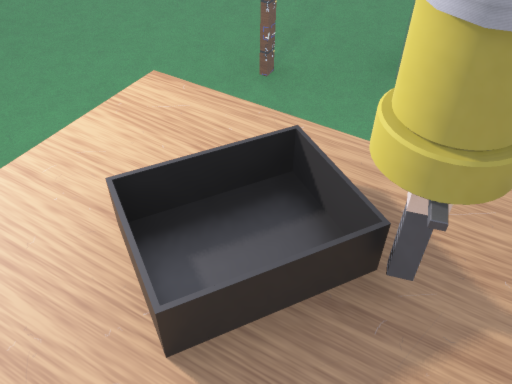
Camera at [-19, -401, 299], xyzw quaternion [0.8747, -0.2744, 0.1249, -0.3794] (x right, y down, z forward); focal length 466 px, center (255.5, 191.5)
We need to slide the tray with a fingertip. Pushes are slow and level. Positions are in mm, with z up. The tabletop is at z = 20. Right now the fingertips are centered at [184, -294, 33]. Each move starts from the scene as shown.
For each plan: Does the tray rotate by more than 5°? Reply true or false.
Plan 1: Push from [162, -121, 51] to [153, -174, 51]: true
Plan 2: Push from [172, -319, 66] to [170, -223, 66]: true
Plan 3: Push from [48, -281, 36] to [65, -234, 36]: true
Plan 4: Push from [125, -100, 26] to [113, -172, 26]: false
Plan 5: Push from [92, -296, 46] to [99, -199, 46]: true
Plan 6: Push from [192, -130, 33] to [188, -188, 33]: true
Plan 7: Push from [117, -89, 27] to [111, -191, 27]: false
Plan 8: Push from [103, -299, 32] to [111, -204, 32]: false
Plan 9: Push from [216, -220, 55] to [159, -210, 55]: false
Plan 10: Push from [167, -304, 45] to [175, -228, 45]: true
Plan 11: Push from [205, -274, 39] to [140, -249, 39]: true
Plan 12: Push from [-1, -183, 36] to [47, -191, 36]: false
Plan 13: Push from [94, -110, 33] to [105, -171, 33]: false
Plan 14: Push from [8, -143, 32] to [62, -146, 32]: true
